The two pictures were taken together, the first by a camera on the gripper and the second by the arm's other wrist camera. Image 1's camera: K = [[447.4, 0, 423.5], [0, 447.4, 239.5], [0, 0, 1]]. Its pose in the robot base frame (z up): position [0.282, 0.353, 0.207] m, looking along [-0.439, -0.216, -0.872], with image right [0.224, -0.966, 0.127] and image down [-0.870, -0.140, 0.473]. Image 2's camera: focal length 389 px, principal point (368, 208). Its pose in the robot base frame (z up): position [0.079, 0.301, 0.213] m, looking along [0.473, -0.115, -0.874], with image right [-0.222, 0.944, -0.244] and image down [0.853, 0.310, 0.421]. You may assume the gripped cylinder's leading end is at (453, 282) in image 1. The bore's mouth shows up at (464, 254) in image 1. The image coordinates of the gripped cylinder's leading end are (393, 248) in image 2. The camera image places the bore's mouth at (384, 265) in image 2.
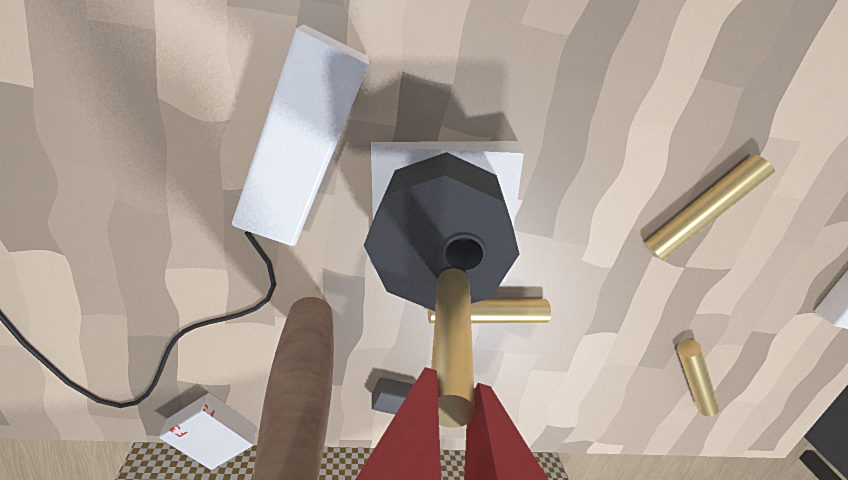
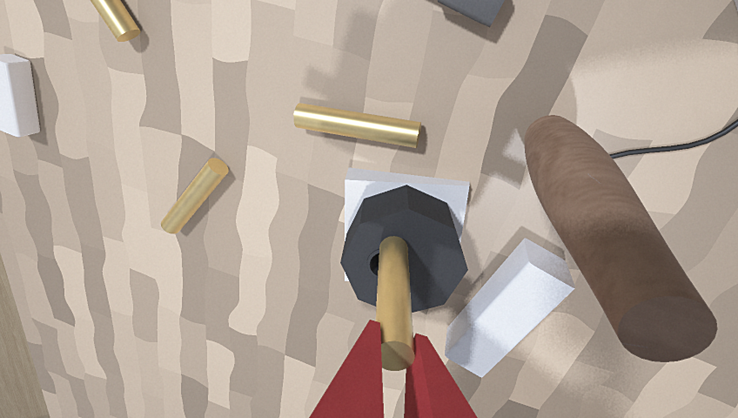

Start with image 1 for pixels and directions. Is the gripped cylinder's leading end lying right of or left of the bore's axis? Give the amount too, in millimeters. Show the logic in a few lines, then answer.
Tip at (453, 282), bore at (464, 254)
Gap along the axis ≈ 3.0 mm
Pushed straight in, it lands at (453, 278)
Its miss has a component of 10.7 px left
Scale that way ≈ 2.33 px/mm
Offset = 10.7 / 2.33 = 4.6 mm
Answer: 4.6 mm left

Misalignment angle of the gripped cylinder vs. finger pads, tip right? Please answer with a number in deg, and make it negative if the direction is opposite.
0

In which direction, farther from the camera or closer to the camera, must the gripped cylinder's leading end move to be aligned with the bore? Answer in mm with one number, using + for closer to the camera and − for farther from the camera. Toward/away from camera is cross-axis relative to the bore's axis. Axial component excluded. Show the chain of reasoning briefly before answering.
Image 1: tip at (453, 282), bore at (464, 254)
Image 2: tip at (393, 248), bore at (384, 265)
Let g be the gap along the axis, d the offset away from image 1's camera, and s the offset to the right in image 1
s ≈ -4.6 mm
In image 1 it looks 11.9 mm out along the axis: 0.5 g + 0.87 d + 0.02 s = 11.9
In image 2 it looks -8.4 mm out along the axis: 0.56 g - 0.83 d + 0.04 s = -8.4
Solving: g = 3.1 mm, d = 12.0 mm
Answer: 12.0

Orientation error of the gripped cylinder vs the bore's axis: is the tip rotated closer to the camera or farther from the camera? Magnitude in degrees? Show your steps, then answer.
If it were straight, the gripped cylinder would be seen about 33° from end-on
It's seen about 33° from end-on
Its tail end leans 33 - 33 = 0°
Answer: 0°
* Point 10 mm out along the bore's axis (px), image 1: (464, 266)
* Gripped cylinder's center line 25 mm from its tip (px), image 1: (452, 318)
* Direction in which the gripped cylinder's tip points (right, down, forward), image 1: [0.07, -0.47, 0.88]
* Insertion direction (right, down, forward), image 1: [0.07, -0.47, 0.88]
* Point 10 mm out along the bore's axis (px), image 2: (384, 276)
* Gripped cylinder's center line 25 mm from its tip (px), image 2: (393, 278)
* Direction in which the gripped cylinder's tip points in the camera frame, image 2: [0.05, -0.44, 0.90]
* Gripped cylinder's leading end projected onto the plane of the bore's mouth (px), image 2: (393, 245)
